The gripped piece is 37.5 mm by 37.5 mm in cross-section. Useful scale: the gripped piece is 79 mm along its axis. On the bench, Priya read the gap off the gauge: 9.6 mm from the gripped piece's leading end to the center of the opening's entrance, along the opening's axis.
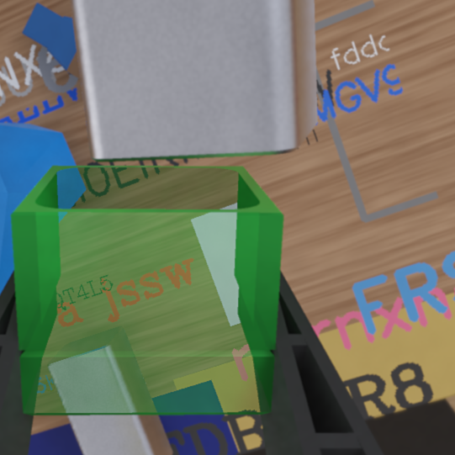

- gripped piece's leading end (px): (211, 141)
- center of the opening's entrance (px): (148, 185)
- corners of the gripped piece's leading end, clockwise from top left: (87, 162), (154, 132), (315, 123), (293, 154)
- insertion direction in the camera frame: [-0.01, 0.96, 0.29]
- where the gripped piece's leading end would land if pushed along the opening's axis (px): (209, 190)

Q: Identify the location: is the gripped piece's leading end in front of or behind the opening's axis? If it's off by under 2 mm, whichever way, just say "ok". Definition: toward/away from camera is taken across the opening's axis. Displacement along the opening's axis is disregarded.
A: in front

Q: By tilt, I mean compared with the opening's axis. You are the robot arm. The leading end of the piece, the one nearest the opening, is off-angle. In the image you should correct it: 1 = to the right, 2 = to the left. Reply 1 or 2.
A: 2

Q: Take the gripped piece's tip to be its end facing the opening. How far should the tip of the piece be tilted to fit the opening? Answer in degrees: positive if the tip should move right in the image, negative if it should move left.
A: -6.1°

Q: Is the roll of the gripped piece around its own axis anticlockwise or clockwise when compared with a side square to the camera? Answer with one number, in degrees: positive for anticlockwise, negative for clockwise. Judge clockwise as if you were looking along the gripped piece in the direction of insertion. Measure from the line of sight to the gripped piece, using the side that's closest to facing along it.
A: -15.0

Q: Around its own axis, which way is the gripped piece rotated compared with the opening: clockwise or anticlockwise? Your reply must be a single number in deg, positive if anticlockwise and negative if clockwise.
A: -19.9
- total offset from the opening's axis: 13 mm
